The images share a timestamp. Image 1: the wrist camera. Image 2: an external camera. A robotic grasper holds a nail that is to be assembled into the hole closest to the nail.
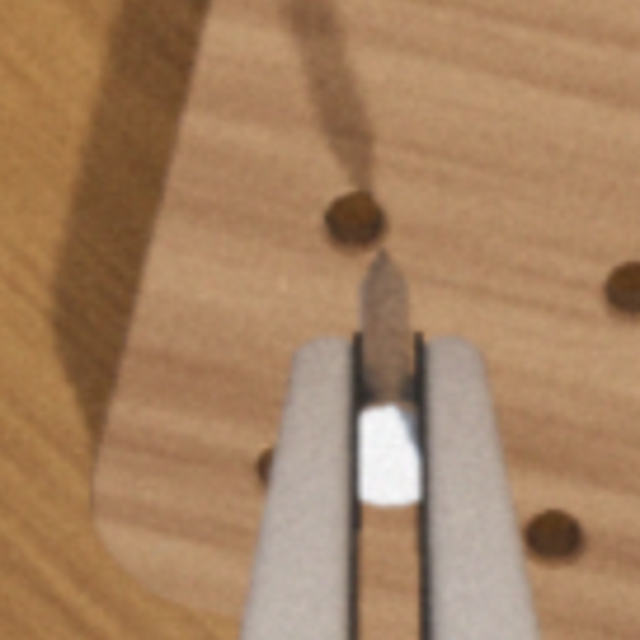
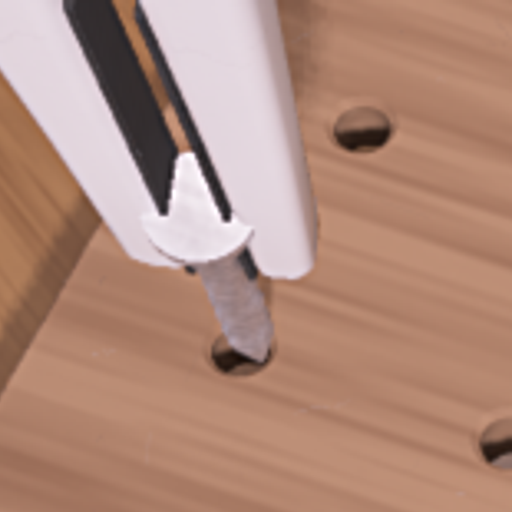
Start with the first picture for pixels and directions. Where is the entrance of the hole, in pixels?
(354, 221)
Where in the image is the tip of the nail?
(382, 250)
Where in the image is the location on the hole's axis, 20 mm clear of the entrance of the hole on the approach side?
(351, 320)
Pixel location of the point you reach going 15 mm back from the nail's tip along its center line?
(386, 363)
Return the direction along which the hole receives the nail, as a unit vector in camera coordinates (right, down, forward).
[0.12, -0.35, 0.93]
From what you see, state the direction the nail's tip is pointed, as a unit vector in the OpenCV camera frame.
[0.08, -0.53, 0.84]
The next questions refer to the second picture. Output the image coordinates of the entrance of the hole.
(240, 346)
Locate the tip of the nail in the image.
(261, 358)
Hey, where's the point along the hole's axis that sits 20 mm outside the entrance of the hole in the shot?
(196, 179)
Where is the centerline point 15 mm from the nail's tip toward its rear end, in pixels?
(226, 274)
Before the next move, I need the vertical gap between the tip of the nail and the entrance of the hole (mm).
1.4
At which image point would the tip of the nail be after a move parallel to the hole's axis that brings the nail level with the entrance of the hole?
(264, 369)
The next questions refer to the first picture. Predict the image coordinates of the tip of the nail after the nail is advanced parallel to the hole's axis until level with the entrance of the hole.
(382, 243)
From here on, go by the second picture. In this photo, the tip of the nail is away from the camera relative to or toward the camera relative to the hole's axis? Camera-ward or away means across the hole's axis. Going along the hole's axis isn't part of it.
toward
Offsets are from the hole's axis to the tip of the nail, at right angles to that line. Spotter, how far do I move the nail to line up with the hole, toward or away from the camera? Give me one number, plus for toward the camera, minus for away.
-2.4 mm
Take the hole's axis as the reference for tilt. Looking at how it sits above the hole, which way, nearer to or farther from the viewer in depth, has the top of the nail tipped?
Toward the viewer
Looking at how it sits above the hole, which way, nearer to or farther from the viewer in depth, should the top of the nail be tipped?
Away from the viewer
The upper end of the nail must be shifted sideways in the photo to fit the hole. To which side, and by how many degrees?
Right, 3°
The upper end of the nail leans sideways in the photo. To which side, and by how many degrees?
Left, 3°
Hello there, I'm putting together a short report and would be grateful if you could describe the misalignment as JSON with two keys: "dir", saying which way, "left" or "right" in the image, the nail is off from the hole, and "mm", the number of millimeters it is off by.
{"dir": "right", "mm": 1.3}
